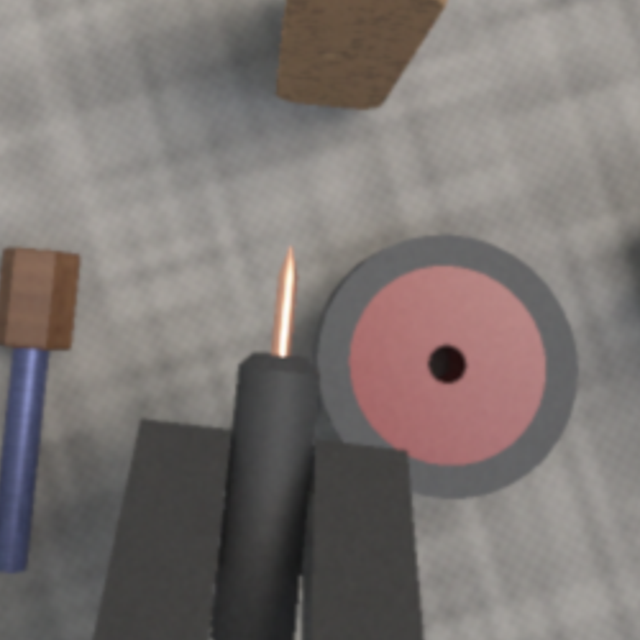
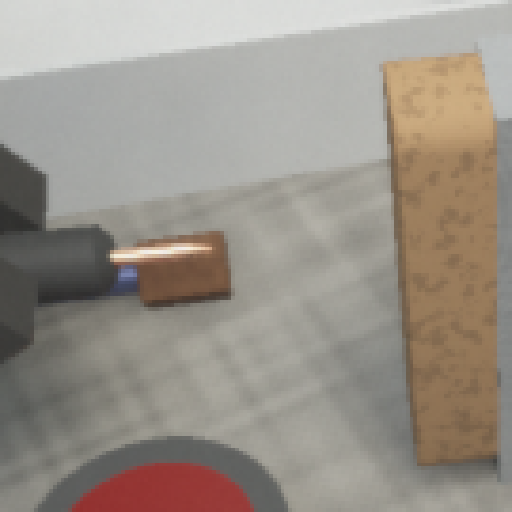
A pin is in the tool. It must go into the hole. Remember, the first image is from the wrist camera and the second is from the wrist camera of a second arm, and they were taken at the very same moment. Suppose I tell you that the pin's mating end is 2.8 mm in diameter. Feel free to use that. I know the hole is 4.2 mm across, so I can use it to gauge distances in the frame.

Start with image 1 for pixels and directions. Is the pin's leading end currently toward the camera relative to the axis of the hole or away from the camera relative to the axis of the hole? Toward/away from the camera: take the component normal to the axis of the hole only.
Toward
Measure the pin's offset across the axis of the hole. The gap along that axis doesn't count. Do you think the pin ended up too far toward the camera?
Yes
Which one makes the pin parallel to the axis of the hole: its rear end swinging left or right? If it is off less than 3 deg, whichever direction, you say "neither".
neither
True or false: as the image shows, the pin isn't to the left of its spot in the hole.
False
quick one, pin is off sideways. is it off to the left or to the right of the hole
to the left
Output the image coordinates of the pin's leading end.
[291, 246]
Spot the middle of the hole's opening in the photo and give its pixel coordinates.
[334, 54]
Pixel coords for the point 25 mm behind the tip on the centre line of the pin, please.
[273, 426]
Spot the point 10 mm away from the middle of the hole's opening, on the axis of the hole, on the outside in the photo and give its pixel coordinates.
[328, 119]
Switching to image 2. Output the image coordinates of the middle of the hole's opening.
[399, 260]
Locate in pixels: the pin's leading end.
[211, 247]
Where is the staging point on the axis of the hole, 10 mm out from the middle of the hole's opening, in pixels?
[338, 267]
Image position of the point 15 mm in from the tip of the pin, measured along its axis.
[115, 258]
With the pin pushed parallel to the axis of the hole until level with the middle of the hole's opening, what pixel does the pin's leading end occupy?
[395, 227]
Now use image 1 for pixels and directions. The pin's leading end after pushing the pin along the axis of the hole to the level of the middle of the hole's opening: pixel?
[310, 46]
